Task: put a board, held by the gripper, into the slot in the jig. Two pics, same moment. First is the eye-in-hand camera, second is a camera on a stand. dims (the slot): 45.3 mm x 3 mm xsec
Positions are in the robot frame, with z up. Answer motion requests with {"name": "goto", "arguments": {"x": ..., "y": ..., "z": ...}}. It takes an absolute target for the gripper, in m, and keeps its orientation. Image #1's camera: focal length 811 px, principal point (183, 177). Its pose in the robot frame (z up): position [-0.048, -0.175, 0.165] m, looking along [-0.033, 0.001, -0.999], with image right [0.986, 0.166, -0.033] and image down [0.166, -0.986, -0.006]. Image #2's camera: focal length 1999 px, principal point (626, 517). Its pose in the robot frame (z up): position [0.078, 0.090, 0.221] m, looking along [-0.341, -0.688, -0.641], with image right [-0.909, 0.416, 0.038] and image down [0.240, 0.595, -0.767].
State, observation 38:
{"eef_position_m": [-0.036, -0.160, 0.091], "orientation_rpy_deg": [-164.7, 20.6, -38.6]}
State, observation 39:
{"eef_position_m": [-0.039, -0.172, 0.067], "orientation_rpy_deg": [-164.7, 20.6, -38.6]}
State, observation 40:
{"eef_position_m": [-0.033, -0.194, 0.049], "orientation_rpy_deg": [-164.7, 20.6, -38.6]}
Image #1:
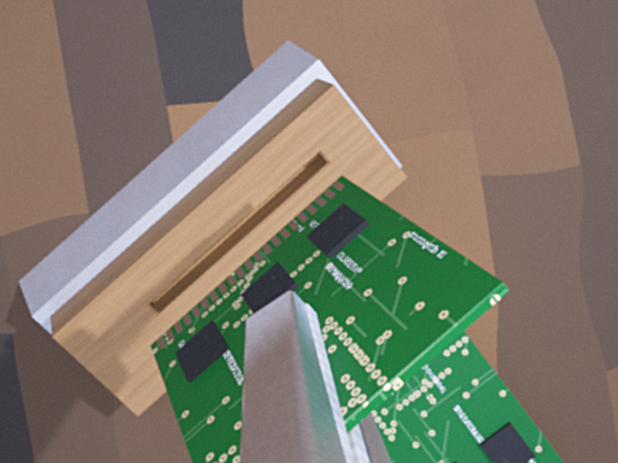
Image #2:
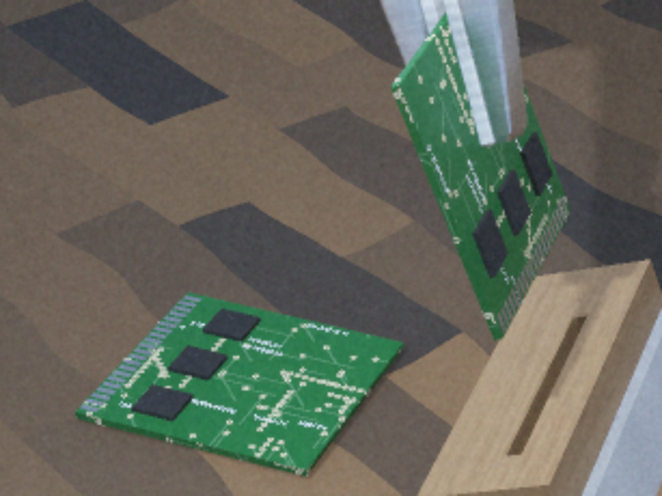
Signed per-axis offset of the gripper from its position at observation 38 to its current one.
[0.003, -0.034, -0.042]
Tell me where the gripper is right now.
[-0.033, -0.194, 0.049]
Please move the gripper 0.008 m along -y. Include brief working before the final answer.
Now at [-0.033, -0.194, 0.049]
Move by [0.000, -0.008, 0.000]
x: -0.033 + 0.000 = -0.033
y: -0.194 - 0.008 = -0.202
z: 0.049 + 0.000 = 0.049
Final answer: {"name": "goto", "arguments": {"x": -0.033, "y": -0.202, "z": 0.049}}
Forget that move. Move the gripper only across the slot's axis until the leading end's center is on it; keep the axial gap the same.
{"name": "goto", "arguments": {"x": -0.029, "y": -0.195, "z": 0.047}}
